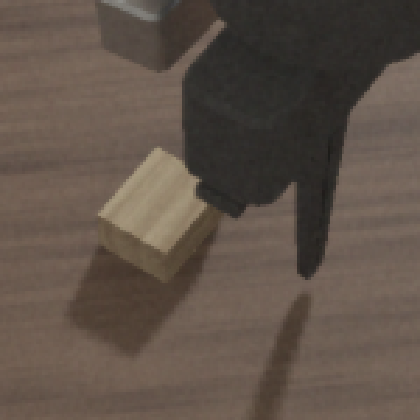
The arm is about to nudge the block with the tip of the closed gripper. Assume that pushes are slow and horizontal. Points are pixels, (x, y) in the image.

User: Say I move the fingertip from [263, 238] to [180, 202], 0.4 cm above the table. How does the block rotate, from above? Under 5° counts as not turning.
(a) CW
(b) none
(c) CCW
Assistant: c
